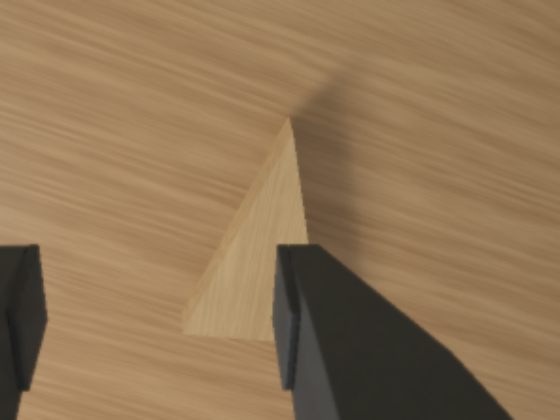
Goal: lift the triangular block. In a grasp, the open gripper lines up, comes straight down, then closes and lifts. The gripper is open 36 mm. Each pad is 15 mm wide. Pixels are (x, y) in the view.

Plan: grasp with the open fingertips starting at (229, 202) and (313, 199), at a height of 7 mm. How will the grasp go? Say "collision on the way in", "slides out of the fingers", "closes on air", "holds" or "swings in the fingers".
holds
